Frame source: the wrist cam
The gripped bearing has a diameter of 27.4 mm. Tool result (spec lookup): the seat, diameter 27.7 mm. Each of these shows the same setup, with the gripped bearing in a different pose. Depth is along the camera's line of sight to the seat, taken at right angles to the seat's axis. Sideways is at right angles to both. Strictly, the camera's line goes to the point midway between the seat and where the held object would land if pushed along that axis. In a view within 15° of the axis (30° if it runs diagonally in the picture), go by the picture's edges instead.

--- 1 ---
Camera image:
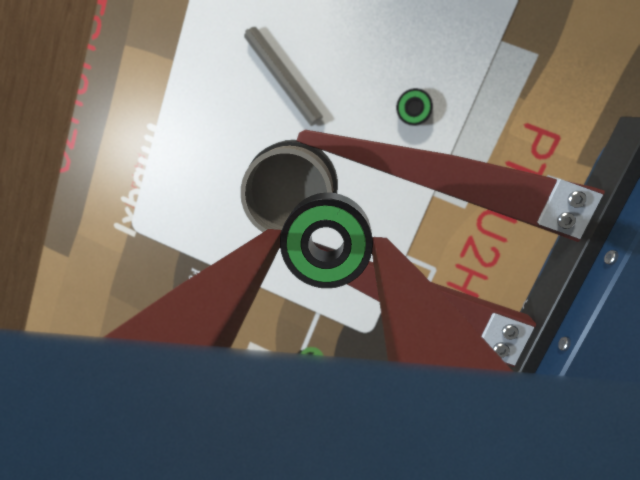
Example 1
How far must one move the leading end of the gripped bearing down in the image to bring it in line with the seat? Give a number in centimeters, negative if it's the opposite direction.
-1.07
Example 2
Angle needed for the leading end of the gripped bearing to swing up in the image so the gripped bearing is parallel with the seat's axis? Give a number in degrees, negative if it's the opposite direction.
0
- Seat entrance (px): (285, 195)
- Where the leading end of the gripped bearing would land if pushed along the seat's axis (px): (329, 226)
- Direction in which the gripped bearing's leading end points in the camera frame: [0.07, -0.25, 0.97]

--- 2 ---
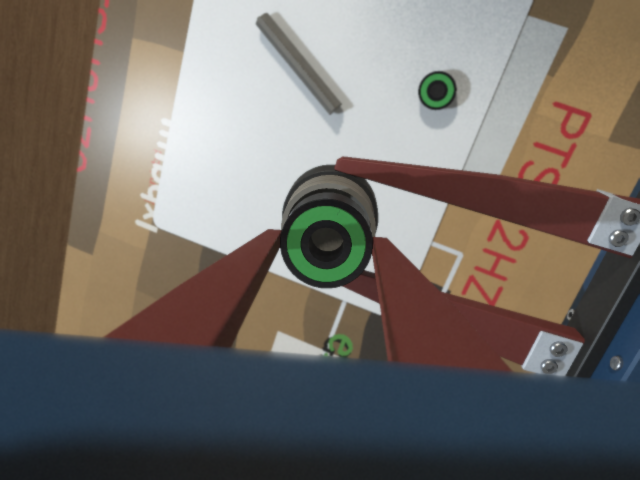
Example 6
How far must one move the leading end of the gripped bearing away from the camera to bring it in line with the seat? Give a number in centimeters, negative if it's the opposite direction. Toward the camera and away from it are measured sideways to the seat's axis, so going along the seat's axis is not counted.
0.00
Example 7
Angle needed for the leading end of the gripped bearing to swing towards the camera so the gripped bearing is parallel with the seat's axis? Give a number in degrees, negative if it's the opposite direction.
+5
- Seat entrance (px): (328, 229)
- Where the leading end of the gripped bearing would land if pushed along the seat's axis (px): (328, 229)
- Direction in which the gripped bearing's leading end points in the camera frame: [0.06, -0.26, 0.97]

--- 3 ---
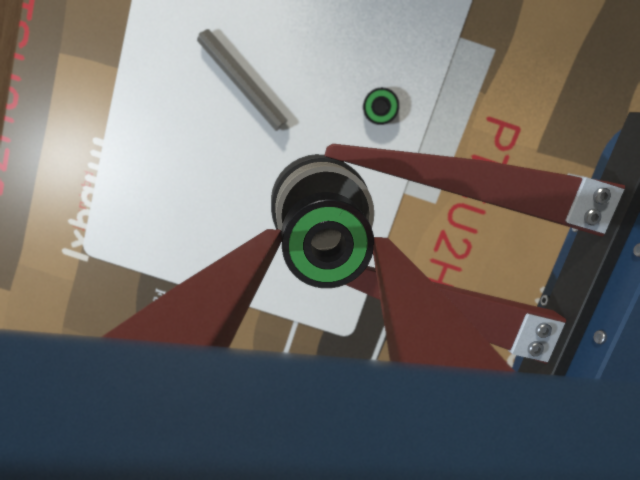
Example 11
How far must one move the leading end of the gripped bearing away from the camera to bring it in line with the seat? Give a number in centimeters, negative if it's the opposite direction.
-0.52
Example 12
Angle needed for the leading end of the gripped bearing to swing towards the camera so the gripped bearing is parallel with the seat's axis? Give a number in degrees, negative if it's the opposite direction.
-1
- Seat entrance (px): (325, 215)
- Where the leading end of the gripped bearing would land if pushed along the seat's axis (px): (324, 234)
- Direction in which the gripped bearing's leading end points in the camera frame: [-0.09, -0.29, 0.95]

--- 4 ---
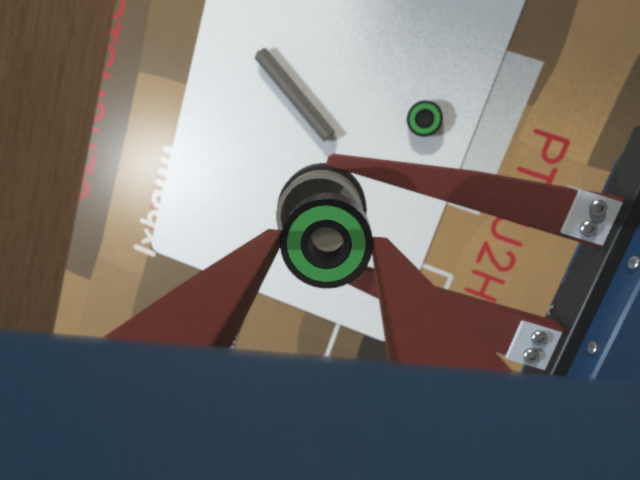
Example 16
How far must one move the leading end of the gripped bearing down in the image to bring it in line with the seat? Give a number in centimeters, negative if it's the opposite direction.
-0.20
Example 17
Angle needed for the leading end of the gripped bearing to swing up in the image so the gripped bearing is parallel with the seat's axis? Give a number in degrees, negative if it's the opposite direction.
0
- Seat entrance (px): (319, 217)
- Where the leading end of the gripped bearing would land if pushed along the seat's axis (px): (330, 223)
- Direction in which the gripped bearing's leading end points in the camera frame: [0.06, -0.24, 0.97]

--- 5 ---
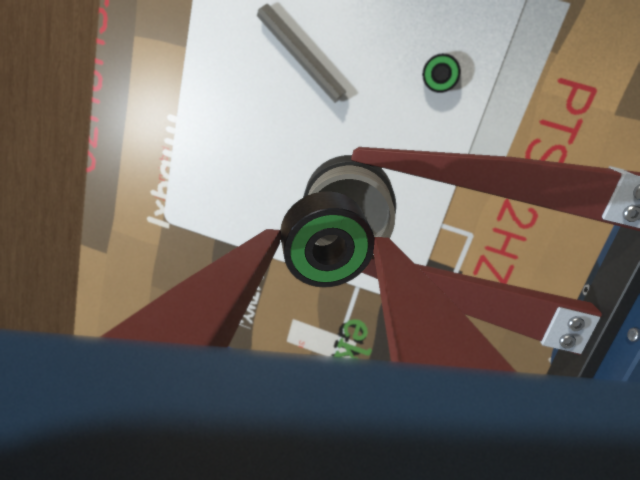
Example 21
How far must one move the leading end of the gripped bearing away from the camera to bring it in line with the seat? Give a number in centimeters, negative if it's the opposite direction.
-0.05
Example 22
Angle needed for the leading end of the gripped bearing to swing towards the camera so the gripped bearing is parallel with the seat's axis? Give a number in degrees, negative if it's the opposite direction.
-9
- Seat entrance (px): (348, 219)
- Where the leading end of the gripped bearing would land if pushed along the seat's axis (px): (325, 219)
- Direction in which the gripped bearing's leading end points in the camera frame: [-0.16, -0.50, 0.85]

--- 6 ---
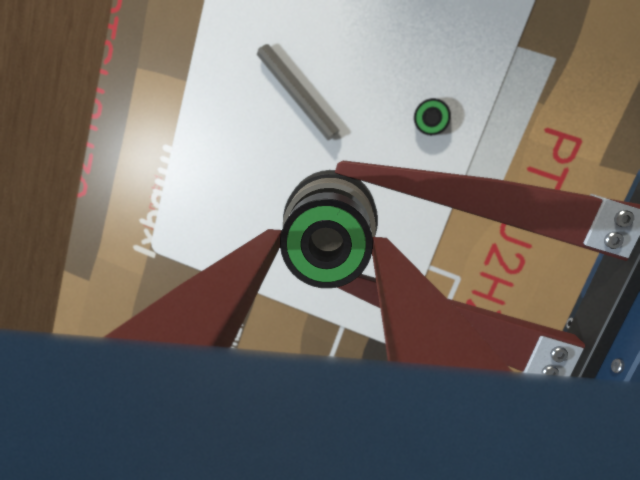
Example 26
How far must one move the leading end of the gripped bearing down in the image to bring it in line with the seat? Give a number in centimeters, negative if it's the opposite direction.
0.00
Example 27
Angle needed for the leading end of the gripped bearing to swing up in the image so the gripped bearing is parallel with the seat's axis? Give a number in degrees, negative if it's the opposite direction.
0
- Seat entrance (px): (328, 229)
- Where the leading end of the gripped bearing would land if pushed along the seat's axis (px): (328, 229)
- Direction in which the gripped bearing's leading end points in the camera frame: [0.06, -0.26, 0.97]

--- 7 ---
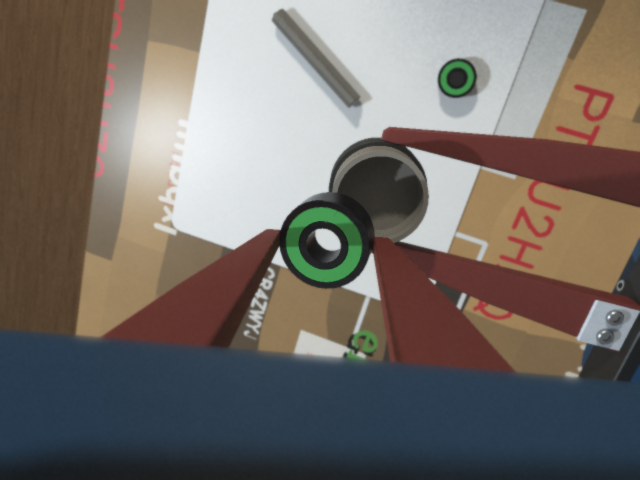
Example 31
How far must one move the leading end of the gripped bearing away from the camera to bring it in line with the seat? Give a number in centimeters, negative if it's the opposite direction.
-0.90
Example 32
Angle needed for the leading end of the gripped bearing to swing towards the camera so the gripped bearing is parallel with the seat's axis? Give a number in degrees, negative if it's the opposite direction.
+2
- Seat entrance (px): (379, 199)
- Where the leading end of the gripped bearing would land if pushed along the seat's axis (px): (332, 228)
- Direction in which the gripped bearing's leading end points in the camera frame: [0.23, -0.29, 0.93]

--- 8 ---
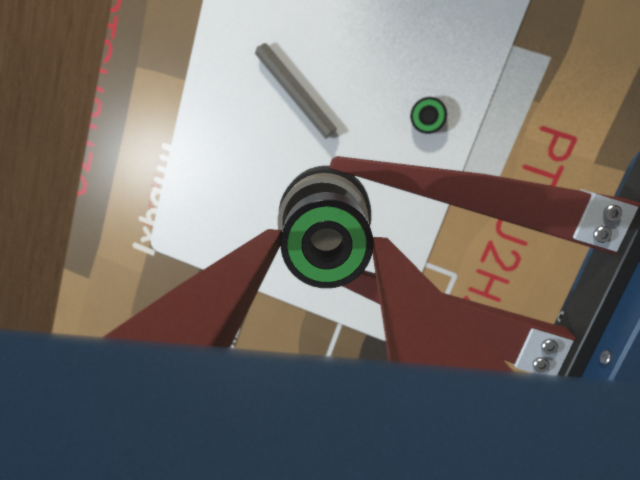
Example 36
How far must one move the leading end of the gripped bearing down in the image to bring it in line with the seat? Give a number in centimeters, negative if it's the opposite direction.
-0.10
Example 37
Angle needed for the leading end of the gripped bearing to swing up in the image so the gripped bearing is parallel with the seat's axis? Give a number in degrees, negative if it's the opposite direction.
-1
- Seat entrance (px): (322, 223)
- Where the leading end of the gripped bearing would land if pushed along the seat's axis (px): (327, 226)
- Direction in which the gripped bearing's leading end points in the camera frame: [0.00, -0.28, 0.96]
